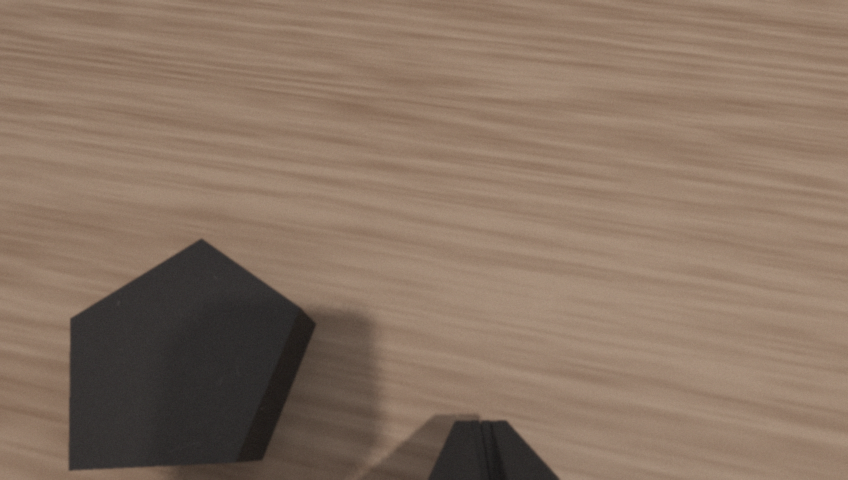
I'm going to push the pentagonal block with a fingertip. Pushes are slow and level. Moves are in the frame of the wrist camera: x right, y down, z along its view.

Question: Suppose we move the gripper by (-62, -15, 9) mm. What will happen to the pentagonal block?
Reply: It slides along with almost no turn.

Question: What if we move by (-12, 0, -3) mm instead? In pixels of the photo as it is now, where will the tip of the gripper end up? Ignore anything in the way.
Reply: (425, 449)
